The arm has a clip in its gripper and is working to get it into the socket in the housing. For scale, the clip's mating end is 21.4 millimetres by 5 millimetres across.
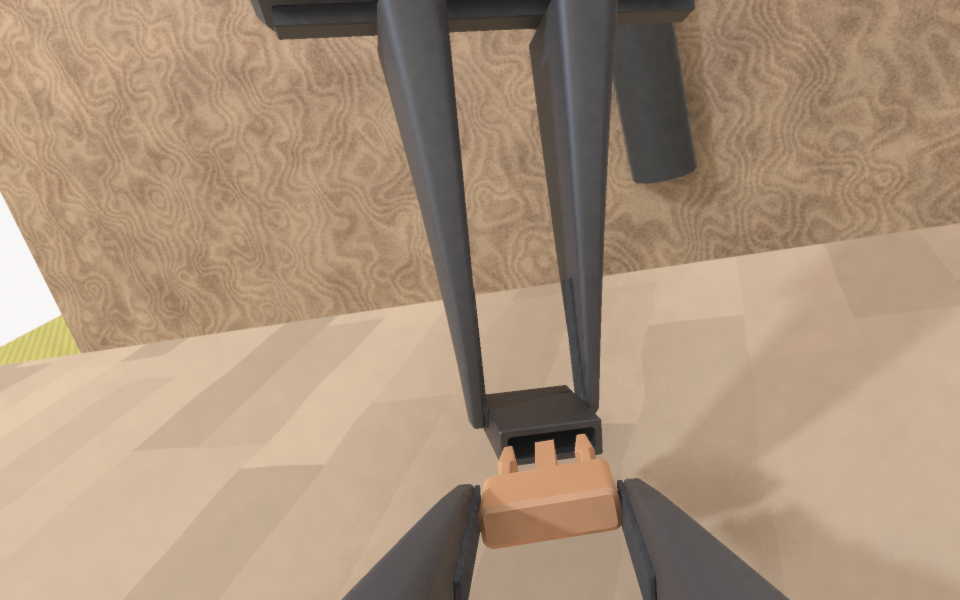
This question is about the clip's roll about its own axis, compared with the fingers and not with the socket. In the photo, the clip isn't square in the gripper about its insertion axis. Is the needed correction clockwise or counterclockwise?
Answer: Clockwise

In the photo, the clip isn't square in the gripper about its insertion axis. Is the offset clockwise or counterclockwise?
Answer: Counterclockwise

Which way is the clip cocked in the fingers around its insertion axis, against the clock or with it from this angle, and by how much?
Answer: Against the clock, 7.5°

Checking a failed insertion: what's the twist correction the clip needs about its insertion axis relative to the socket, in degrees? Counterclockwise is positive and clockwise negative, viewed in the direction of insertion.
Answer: -6.8°

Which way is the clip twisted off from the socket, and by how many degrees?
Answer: Counterclockwise, 6.8°

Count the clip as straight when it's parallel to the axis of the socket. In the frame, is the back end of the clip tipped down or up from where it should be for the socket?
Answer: up

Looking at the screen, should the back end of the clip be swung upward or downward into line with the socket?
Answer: downward

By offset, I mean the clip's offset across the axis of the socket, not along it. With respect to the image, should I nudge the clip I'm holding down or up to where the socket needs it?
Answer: down

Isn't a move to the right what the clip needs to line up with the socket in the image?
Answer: Yes

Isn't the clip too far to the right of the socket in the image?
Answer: No

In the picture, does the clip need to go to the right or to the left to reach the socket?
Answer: It needs to go to the right.

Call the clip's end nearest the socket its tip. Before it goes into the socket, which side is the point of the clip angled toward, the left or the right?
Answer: It's angled toward the right.

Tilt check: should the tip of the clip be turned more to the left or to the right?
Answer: left
